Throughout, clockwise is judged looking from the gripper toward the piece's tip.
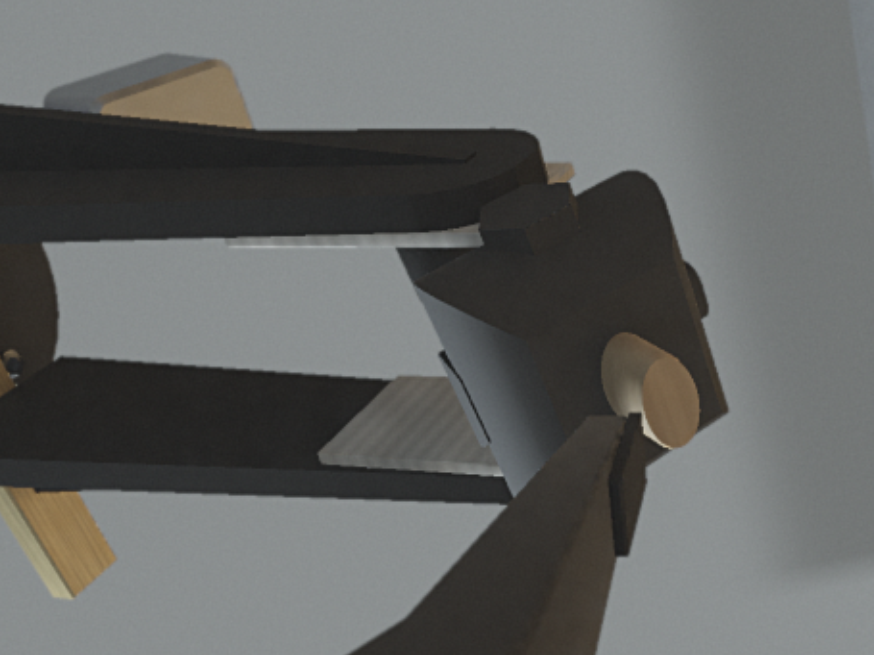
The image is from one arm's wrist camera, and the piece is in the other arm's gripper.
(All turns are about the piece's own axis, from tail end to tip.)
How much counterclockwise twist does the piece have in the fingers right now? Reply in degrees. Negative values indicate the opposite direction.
-6
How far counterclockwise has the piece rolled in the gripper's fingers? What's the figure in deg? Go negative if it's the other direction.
-6
